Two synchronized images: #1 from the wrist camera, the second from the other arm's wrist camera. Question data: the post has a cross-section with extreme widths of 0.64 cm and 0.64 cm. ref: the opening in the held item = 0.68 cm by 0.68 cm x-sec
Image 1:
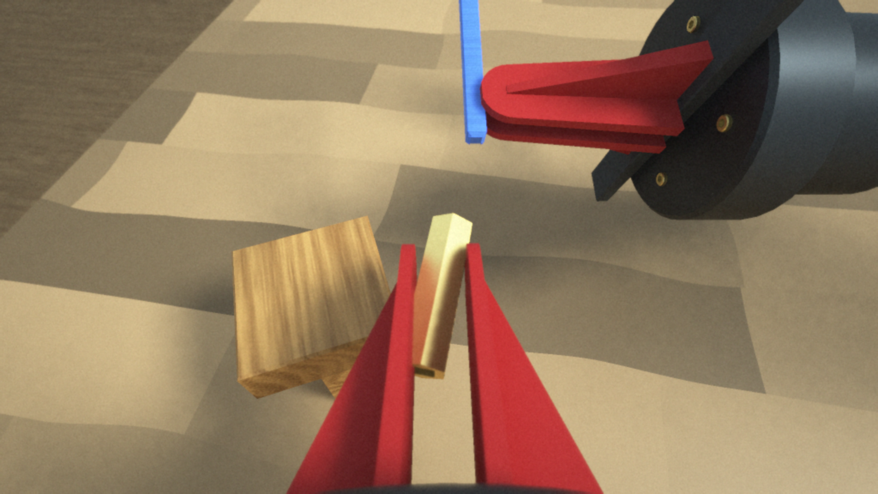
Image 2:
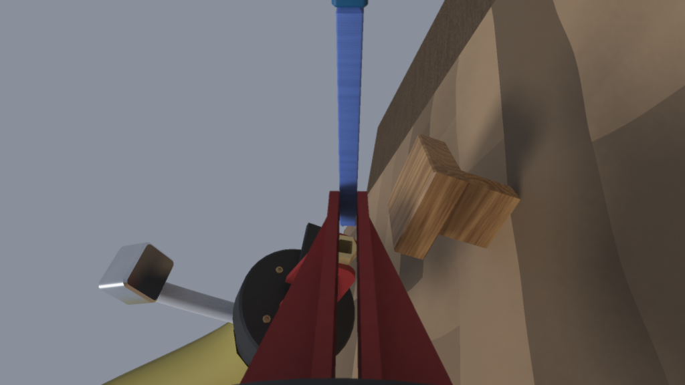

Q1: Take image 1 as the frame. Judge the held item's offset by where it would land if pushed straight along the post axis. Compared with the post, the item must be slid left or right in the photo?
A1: Right

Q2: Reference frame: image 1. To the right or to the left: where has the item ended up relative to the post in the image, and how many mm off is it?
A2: To the left, 8.5 mm

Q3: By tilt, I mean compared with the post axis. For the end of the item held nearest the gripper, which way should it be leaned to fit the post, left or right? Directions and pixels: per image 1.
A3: right

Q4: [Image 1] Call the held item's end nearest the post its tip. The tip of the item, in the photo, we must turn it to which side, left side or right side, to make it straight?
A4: left

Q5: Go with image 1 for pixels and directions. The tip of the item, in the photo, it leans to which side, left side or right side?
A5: right

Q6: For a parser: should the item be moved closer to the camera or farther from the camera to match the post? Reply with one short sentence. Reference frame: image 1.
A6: It should be moved farther from the camera.

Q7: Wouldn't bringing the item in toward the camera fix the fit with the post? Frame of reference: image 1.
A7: No

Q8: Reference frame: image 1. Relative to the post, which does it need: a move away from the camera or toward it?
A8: away

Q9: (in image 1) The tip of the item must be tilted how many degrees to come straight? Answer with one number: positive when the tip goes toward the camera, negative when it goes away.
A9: +11.2°
